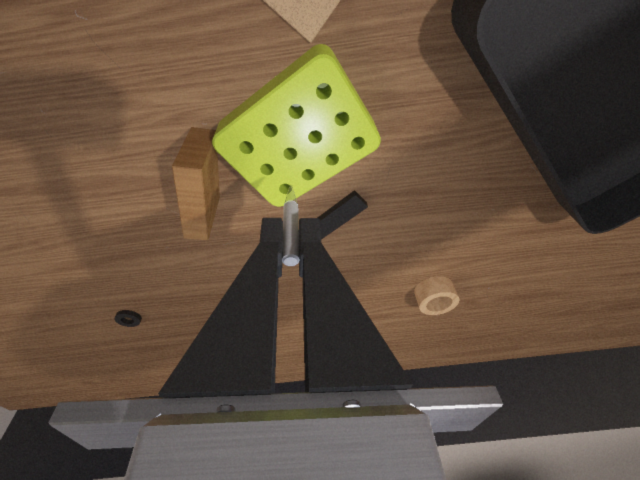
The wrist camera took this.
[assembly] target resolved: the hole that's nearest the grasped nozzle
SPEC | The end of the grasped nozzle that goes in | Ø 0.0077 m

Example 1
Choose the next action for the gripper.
It's lined up and straight, so push it straight in.
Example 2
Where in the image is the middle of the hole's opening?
(290, 153)
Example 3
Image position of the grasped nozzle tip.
(290, 185)
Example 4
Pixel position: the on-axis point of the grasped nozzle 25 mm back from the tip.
(290, 212)
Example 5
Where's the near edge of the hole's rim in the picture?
(290, 147)
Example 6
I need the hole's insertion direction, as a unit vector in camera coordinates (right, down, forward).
[-0.06, -0.70, 0.72]
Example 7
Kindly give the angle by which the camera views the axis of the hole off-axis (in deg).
29
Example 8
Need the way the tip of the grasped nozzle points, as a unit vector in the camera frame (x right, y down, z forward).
[-0.06, -0.70, 0.72]
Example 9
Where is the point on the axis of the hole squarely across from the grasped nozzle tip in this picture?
(290, 185)
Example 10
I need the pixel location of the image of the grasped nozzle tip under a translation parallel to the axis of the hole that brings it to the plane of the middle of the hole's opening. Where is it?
(291, 154)
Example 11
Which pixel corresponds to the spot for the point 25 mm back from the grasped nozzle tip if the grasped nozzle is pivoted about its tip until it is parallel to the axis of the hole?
(290, 212)
